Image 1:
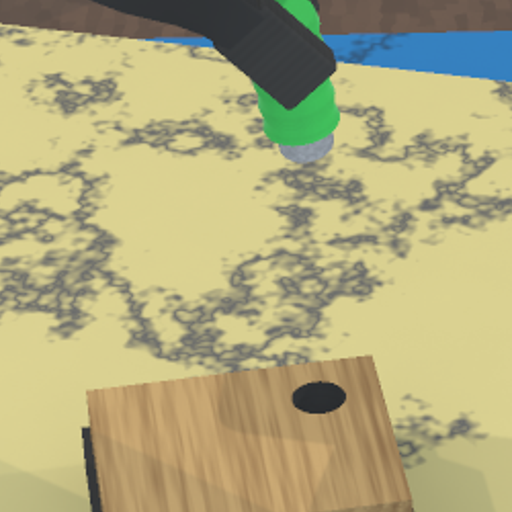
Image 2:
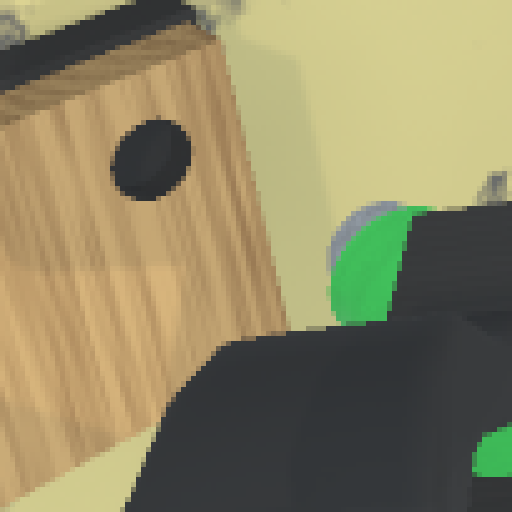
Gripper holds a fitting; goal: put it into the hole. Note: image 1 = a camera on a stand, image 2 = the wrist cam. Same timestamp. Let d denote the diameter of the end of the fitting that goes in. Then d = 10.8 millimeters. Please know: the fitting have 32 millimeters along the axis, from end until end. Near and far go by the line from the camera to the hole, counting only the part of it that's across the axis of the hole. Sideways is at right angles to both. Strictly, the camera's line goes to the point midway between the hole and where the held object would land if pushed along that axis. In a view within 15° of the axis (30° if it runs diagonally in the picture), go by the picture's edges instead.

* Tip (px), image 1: (307,145)
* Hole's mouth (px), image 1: (318,397)
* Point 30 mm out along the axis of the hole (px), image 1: (312,275)
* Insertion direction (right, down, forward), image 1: [-0.01, 0.84, 0.54]
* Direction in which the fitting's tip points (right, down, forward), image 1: [0.11, 0.77, 0.63]
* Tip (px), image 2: (374,246)
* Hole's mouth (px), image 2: (152,160)
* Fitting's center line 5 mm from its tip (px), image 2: (394,268)
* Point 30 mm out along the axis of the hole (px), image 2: (262,233)
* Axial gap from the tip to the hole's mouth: 55.4 mm
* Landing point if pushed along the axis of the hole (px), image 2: (147,107)
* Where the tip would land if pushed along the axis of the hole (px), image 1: (318,376)
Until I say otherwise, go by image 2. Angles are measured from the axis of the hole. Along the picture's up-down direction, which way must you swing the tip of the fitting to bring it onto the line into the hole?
Downward
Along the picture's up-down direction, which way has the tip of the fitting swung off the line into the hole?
Upward
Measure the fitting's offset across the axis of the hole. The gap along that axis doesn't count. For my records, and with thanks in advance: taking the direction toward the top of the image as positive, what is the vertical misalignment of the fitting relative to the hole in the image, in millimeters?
+5.2 mm
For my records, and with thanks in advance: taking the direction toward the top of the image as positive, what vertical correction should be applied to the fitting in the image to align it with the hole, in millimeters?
-5.2 mm
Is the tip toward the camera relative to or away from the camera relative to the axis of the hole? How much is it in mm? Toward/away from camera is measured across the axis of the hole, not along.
Toward, 5.2 mm
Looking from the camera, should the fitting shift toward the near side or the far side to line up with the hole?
Far side
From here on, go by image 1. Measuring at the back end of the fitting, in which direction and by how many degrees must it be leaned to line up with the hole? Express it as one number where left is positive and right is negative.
-8°
